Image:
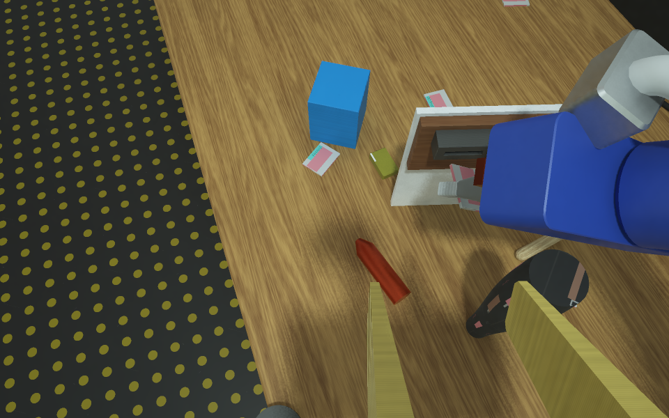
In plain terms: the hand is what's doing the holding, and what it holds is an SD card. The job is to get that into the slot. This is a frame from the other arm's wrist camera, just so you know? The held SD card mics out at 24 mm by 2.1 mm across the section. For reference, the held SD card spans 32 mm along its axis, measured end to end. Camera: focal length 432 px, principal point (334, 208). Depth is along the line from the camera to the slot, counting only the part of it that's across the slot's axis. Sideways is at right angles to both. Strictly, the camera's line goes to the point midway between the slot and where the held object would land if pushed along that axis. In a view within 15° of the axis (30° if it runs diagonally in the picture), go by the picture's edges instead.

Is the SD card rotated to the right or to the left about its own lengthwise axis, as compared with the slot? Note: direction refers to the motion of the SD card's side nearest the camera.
right
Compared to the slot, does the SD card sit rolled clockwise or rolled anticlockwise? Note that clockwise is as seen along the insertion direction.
clockwise
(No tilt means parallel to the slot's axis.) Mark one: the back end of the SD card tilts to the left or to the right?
right
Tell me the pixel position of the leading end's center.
(463, 167)
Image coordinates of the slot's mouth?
(463, 153)
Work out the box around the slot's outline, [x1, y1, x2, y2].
[444, 151, 483, 155]
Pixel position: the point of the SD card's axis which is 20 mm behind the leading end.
(470, 193)
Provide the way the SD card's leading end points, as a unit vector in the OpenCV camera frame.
[-0.09, -0.89, 0.44]
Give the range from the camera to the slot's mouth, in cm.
30.8 cm
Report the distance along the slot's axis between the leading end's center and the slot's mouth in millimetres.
10.6 mm
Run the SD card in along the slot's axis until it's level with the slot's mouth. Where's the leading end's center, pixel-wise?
(461, 154)
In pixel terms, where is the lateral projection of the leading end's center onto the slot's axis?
(466, 166)
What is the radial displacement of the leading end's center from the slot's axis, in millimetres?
1.7
